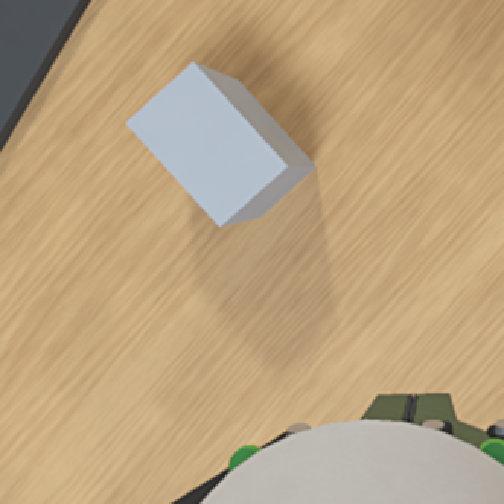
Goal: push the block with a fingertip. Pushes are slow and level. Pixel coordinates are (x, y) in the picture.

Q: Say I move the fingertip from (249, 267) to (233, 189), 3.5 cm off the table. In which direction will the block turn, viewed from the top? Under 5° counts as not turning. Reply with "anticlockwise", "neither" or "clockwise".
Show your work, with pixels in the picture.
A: In the picture, it goes mostly up.
The center of mass is at (229, 146). Projected to the push's height, it's at (223, 146).
The push's line passes through the center of mass.
Pushing up, through the center of mass, slides it with almost no turn.
Answer: neither
